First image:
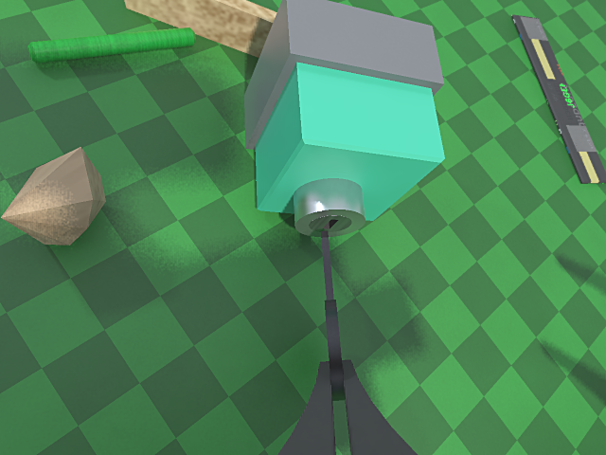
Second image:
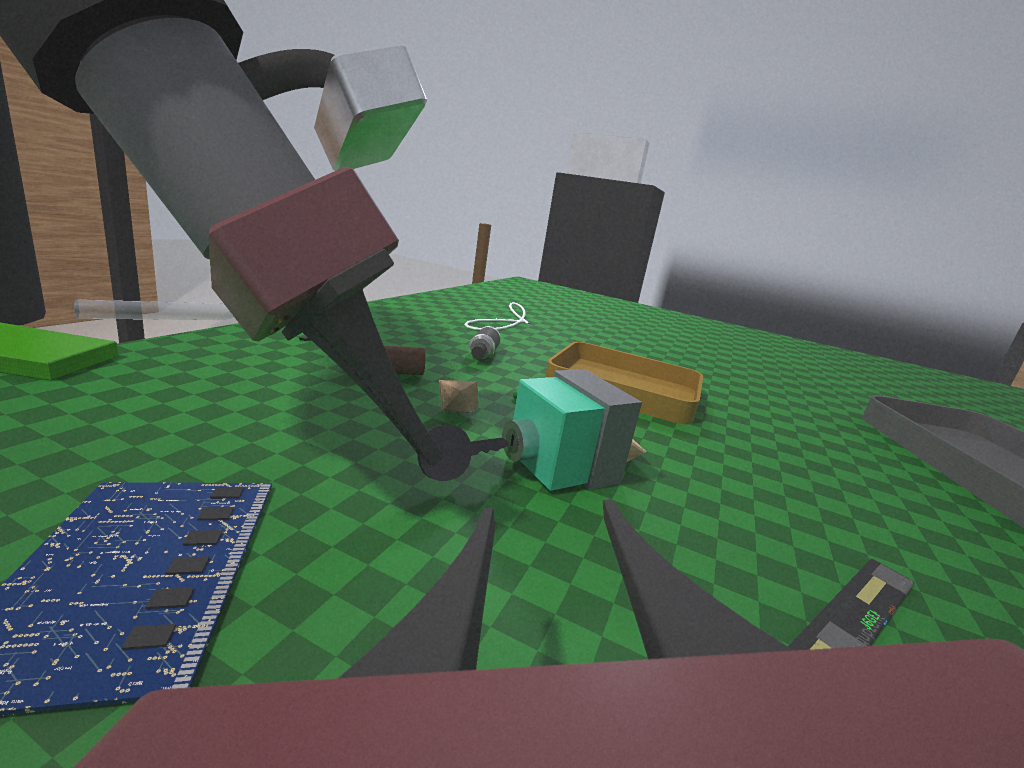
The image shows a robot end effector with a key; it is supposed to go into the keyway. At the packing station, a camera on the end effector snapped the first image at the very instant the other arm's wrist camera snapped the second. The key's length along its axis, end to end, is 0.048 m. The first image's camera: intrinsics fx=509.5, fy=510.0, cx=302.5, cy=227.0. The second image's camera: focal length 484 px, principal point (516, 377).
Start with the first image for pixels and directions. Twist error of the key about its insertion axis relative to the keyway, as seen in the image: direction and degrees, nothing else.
counterclockwise 24°
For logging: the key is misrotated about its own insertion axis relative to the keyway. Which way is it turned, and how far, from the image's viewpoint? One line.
counterclockwise 24 degrees
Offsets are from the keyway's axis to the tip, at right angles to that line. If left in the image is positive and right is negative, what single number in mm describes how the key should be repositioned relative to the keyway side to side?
-2.0 mm
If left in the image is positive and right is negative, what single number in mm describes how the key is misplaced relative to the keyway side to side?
+2.0 mm
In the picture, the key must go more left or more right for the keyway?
More right
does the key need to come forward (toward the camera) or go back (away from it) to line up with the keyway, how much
forward, 1.2 mm
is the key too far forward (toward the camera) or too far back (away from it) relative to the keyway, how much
too far back, 1.2 mm
